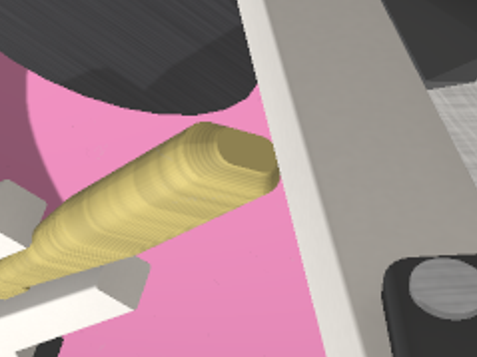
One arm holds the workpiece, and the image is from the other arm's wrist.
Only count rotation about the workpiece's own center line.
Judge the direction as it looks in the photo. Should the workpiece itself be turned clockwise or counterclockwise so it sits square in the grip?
Clockwise

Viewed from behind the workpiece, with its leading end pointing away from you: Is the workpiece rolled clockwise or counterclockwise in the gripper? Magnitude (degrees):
15.8 deg clockwise

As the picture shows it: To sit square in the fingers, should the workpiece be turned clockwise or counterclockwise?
Clockwise

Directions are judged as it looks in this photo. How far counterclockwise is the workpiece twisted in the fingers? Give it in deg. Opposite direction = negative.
15.8
